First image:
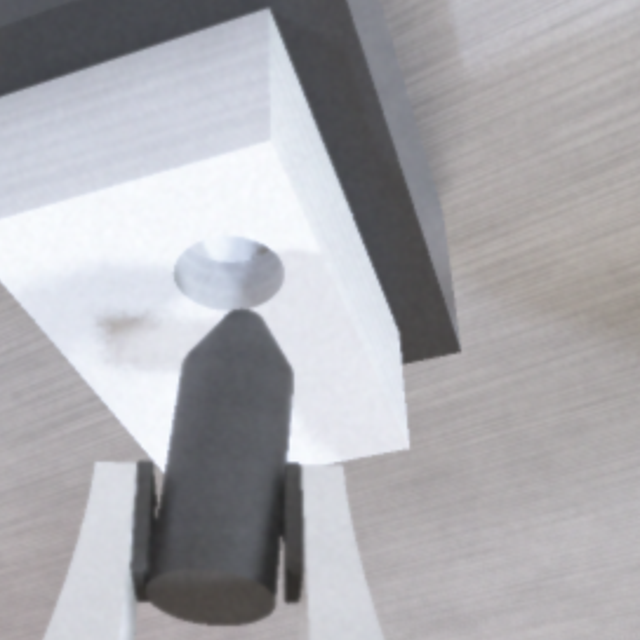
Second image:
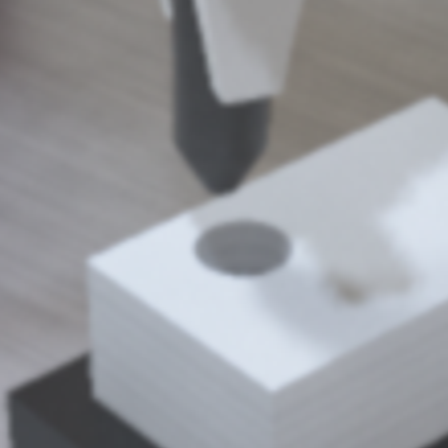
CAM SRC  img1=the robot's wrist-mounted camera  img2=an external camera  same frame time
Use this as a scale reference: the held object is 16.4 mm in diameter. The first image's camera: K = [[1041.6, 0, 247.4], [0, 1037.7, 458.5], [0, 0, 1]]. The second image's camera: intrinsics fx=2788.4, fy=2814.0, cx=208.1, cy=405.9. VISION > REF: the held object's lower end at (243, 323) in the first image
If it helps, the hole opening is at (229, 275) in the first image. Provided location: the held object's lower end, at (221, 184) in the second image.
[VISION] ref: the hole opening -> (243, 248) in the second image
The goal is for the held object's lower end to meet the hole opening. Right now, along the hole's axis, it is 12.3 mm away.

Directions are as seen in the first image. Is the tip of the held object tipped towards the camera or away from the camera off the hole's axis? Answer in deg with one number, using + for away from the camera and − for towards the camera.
1
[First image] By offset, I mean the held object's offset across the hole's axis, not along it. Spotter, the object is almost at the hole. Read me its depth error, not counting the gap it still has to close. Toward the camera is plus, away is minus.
+3.1 mm
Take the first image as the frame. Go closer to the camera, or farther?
Farther.
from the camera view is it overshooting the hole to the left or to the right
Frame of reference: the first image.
to the right
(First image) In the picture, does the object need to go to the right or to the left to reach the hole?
It needs to go to the left.
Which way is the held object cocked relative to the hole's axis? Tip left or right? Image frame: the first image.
Right
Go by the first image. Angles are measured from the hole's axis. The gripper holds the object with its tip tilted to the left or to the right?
The tip is tilted to the right.
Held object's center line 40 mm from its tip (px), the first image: (215, 561)
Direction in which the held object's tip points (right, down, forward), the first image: [0.09, -0.84, 0.54]
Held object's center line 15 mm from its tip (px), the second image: (221, 114)
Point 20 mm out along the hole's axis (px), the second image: (242, 150)
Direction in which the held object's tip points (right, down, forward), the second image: [0.00, 0.74, 0.67]
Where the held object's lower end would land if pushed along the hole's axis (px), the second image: (222, 244)
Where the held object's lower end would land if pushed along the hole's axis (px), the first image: (244, 261)
